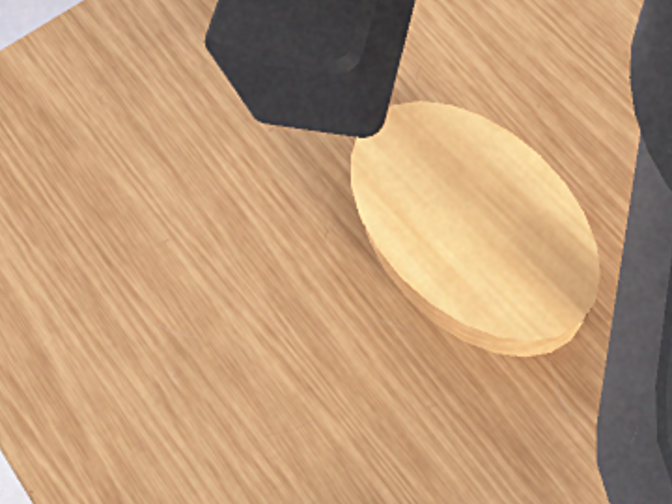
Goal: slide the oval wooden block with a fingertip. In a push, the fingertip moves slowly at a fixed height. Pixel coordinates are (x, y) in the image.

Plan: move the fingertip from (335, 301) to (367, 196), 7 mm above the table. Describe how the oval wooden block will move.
It slides, and turns clockwise by about 15° (seen from above).
